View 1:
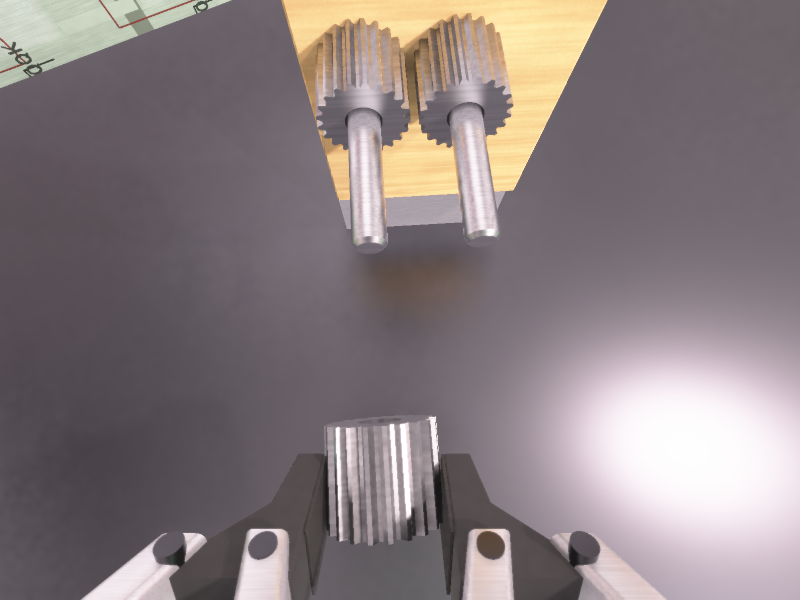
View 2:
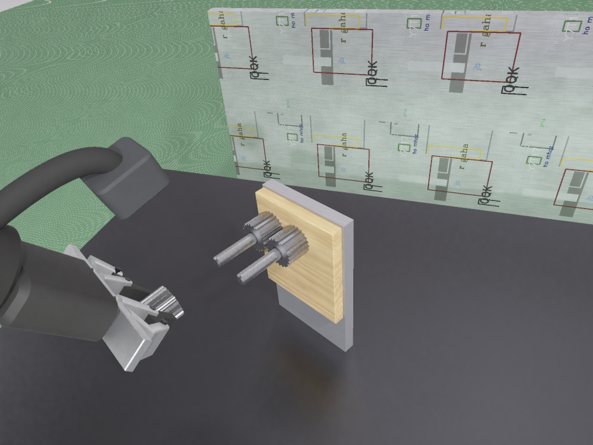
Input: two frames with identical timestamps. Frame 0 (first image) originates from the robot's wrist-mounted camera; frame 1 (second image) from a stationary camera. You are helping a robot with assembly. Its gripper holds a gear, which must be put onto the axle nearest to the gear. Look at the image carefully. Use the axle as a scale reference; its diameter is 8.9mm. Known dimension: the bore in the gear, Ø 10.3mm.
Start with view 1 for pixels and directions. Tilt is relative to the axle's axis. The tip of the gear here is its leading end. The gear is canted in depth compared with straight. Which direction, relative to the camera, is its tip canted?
Toward the camera
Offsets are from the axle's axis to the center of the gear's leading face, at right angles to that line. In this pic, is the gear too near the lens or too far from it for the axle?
Too far
